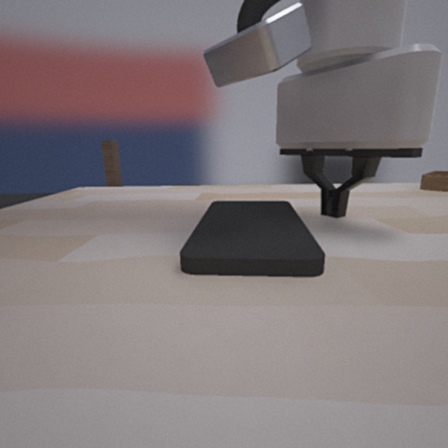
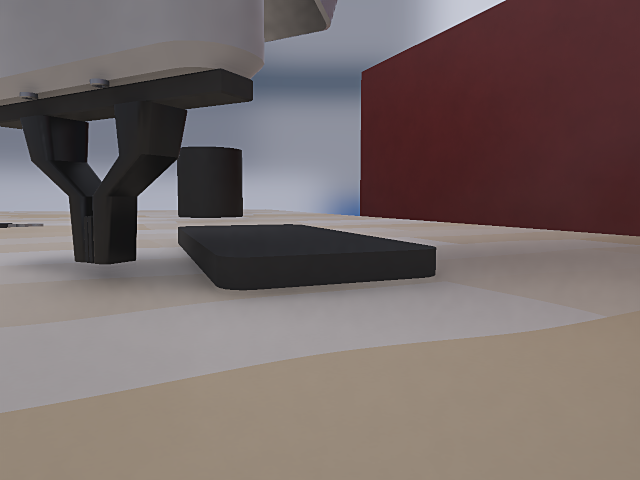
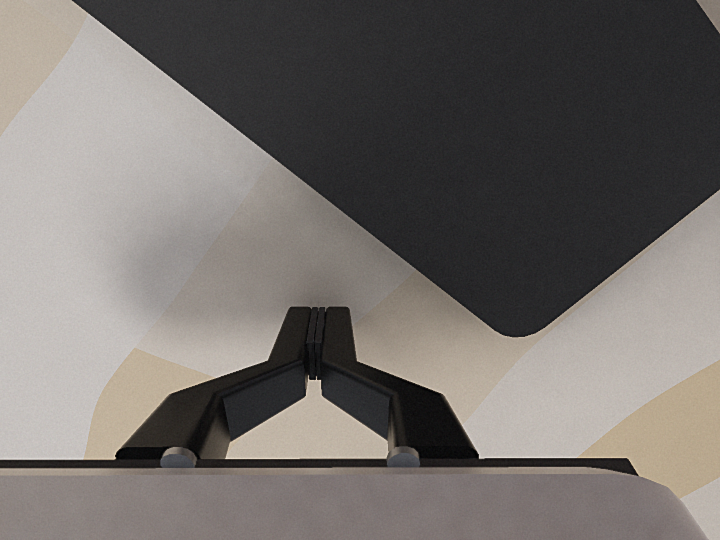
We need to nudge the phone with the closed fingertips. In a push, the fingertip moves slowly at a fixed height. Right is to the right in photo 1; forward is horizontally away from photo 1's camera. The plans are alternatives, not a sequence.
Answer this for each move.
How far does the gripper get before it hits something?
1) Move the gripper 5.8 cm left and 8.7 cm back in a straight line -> About 4.5 cm
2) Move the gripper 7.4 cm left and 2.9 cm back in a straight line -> About 2.4 cm
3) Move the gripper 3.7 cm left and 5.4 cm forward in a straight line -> About 3.4 cm
